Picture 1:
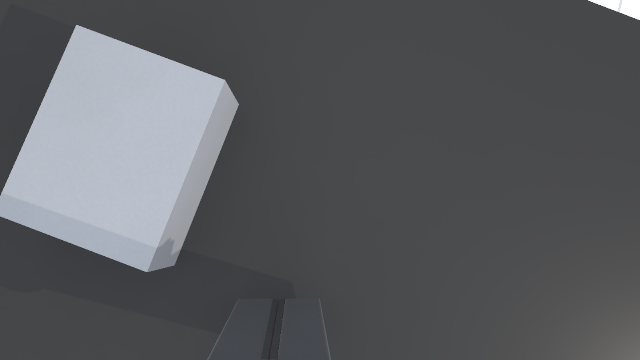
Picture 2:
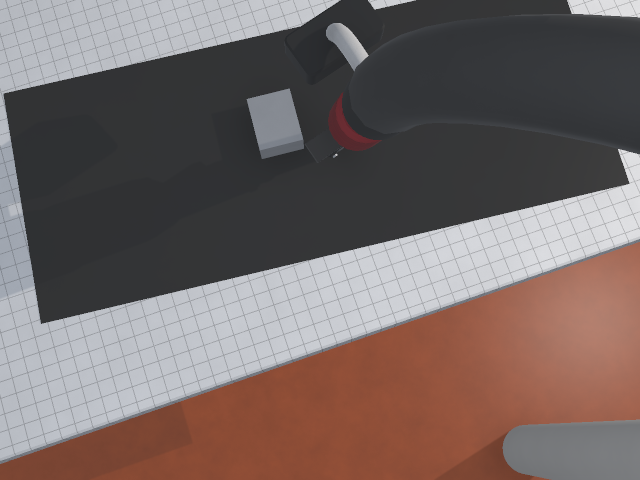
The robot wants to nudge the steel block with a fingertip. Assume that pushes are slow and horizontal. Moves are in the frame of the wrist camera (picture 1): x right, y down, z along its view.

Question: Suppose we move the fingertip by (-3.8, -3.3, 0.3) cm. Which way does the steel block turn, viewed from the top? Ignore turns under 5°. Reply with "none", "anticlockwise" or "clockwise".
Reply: clockwise

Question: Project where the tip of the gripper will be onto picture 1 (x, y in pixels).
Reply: (142, 199)

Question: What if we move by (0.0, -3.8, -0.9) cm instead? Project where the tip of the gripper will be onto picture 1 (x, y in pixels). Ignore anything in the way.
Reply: (276, 183)

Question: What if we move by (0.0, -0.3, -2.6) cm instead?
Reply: (269, 342)
